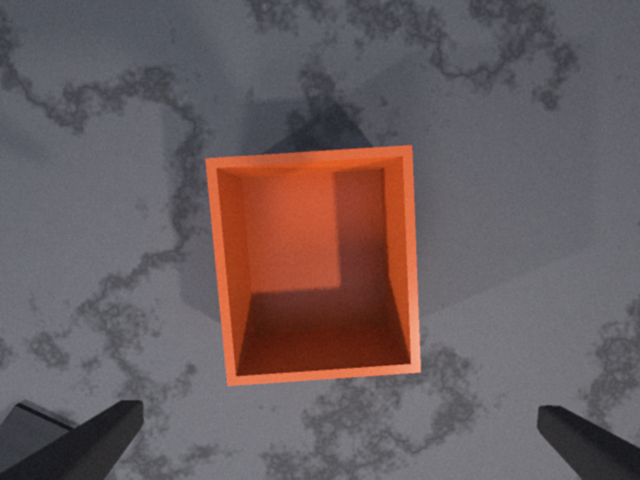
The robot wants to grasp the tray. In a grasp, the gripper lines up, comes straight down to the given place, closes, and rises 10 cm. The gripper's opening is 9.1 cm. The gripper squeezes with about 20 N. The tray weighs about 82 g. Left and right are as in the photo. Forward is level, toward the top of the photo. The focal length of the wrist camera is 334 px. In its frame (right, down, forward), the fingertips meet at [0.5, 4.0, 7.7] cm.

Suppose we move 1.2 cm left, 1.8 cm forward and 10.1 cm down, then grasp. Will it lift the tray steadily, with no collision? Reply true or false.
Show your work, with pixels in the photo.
Open fingertips: [217, 261] and [390, 265]
Their height above the table: 1.6 cm
Way in: a finger hits the tray at [415, 272].
Answer: false
